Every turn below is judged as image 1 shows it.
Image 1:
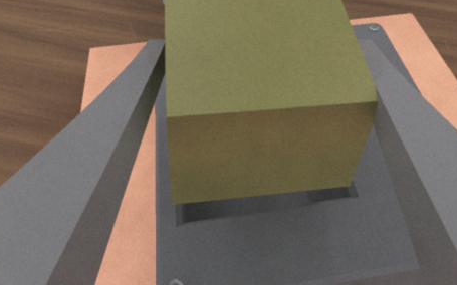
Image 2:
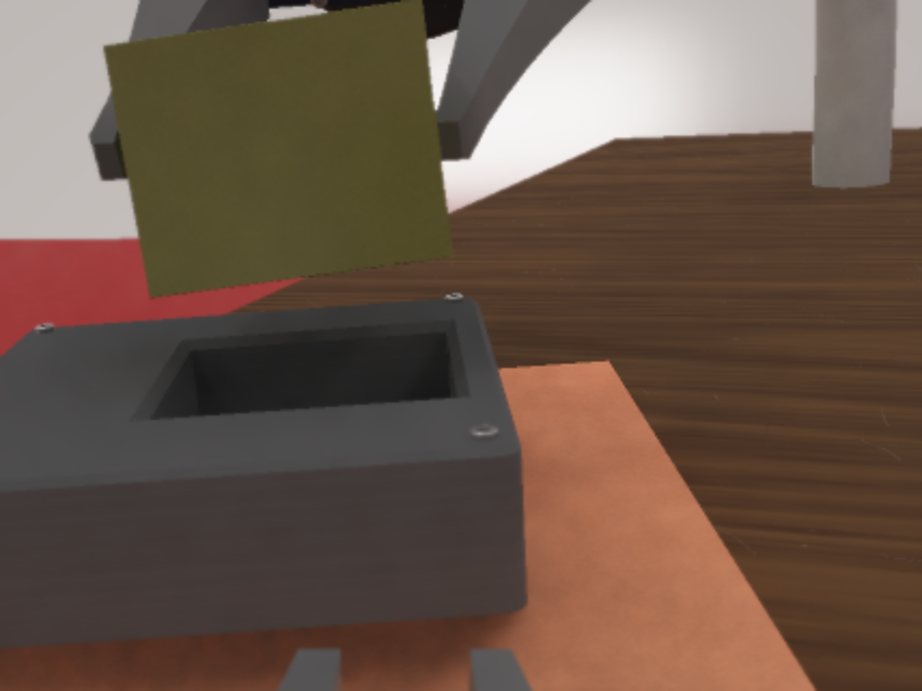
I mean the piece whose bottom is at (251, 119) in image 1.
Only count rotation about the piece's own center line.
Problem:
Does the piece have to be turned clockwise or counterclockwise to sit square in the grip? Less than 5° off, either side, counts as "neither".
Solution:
clockwise
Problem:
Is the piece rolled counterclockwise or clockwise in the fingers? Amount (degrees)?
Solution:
counterclockwise, 9°
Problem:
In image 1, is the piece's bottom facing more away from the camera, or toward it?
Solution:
away
